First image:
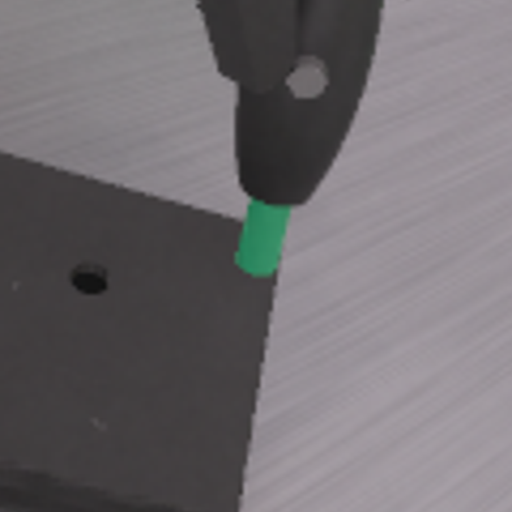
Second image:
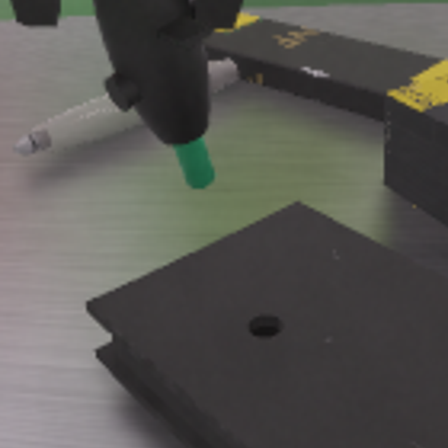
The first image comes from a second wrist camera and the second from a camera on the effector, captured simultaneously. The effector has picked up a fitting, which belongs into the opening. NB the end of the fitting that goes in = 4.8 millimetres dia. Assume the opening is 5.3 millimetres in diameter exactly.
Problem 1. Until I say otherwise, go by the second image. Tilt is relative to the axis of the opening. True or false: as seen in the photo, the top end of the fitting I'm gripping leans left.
True
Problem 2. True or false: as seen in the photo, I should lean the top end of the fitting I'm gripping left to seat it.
False
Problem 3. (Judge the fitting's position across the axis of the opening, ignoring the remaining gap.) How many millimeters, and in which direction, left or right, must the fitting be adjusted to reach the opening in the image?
8.1 mm, right
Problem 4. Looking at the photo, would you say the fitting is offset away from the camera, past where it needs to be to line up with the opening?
Yes
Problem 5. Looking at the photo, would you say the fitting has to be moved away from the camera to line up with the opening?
No
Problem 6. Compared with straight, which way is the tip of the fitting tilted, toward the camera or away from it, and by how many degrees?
Away from the camera, 12°
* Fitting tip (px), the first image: (256, 263)
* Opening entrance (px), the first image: (90, 278)
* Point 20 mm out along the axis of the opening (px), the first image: (108, 170)
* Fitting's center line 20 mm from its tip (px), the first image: (294, 109)
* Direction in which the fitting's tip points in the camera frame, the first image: [-0.28, 0.87, 0.41]
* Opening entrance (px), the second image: (265, 326)
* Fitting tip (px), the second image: (201, 179)
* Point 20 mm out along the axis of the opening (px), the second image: (259, 211)
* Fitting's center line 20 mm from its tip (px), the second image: (165, 75)
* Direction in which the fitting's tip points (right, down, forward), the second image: [0.26, 0.80, 0.54]
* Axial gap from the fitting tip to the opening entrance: 15.9 mm
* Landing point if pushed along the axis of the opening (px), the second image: (208, 262)
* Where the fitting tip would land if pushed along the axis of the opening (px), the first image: (229, 341)
